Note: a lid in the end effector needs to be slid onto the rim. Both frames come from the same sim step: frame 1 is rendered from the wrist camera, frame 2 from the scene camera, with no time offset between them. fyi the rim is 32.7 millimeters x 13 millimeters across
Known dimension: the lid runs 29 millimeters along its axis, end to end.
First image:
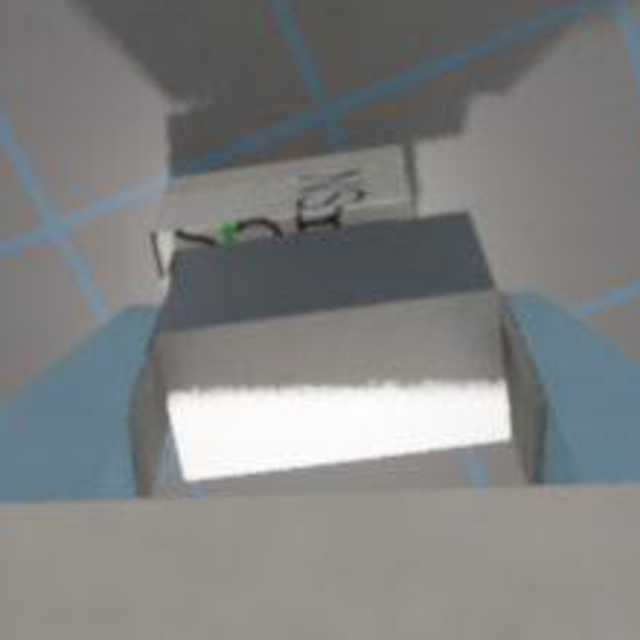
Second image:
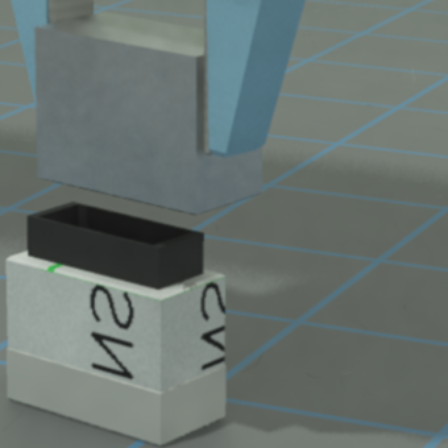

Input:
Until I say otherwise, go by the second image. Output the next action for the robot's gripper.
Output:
Move the lid 6.4 mm to the left and 2.6 mm away from the viewer. Then slide it straight on.
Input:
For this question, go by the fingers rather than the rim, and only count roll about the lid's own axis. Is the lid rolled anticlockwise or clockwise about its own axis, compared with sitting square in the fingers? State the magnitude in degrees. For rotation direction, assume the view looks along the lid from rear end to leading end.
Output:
6° anticlockwise
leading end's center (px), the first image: (333, 295)
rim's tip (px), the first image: (289, 295)
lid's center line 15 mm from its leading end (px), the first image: (334, 339)
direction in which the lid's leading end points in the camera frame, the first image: [-0.02, -0.45, 0.89]
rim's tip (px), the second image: (114, 224)
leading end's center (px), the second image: (148, 186)
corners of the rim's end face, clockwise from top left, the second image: (26, 215), (73, 201), (203, 232), (158, 248)
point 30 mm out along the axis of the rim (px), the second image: (113, 67)
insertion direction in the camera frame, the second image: [-0.02, 0.95, 0.30]
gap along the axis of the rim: 8.1 mm
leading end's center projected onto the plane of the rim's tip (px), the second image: (148, 228)
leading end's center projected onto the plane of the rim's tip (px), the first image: (332, 274)
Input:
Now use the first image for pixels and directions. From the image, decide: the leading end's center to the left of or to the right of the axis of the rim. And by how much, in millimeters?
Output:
6.1 mm right
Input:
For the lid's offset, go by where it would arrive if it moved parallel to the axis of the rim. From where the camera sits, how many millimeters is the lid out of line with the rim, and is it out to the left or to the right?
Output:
6.1 mm, to the right
